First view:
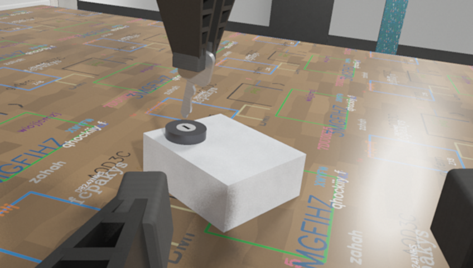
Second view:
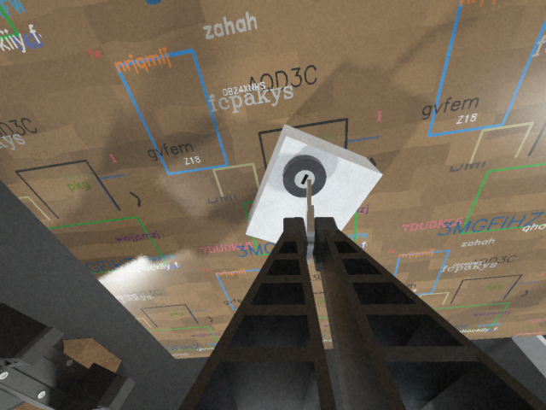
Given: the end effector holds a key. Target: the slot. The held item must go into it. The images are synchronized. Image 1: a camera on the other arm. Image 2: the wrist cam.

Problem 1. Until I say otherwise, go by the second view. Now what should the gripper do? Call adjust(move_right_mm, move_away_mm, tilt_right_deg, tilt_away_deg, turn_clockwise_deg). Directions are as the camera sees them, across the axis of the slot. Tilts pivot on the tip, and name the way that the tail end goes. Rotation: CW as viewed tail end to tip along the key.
adjust(-2.4, 1.7, 10, -10, 22)
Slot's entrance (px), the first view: (186,127)
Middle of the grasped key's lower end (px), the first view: (184,117)
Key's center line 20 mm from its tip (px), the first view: (190,92)
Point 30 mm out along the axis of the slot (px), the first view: (188,86)
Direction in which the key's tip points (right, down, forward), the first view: [-0.24, 0.79, 0.56]
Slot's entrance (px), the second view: (304,179)
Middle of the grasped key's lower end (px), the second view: (308,180)
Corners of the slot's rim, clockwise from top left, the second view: (305,173), (308,175), (303,184), (300,183)
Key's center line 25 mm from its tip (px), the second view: (308,210)
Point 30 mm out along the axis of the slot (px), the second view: (310,204)
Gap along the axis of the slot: 6.5 mm
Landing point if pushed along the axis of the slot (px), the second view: (307,176)
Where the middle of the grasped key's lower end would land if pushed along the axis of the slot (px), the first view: (184,125)
